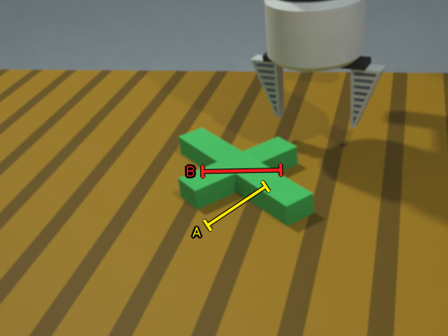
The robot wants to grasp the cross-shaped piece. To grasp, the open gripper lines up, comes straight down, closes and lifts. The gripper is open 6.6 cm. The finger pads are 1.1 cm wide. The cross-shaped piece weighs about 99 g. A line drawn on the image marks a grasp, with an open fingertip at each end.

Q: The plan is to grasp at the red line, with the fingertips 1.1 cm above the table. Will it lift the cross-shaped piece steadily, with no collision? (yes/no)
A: yes
